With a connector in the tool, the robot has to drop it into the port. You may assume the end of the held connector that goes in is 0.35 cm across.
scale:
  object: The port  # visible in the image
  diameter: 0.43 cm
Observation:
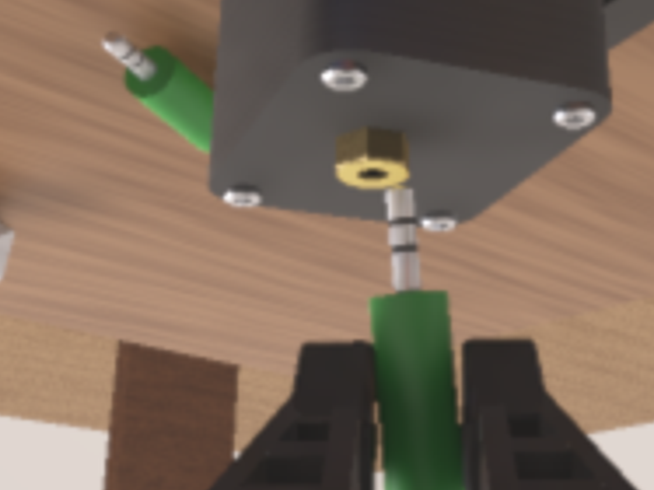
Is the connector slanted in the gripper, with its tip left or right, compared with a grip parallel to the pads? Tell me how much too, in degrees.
left, 5°
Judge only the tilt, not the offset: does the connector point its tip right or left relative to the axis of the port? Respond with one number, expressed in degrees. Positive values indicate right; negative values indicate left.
-5
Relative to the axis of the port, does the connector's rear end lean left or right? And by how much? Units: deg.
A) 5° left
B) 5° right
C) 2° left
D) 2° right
B
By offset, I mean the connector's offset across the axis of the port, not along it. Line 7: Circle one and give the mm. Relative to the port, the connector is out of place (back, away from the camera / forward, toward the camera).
Back, away from the camera, 3.6 mm
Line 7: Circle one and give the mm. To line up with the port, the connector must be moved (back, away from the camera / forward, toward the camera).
Forward, toward the camera, 3.6 mm
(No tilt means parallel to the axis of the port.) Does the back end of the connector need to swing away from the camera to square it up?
No
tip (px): (399, 187)
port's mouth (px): (372, 174)
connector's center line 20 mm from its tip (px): (412, 342)
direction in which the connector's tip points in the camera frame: [-0.10, -0.95, 0.28]
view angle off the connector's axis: 82°
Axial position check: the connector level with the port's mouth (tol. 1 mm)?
yes
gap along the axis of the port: 0.4 mm
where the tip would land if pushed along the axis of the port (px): (399, 184)
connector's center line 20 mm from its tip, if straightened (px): (399, 337)
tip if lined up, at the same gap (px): (372, 177)
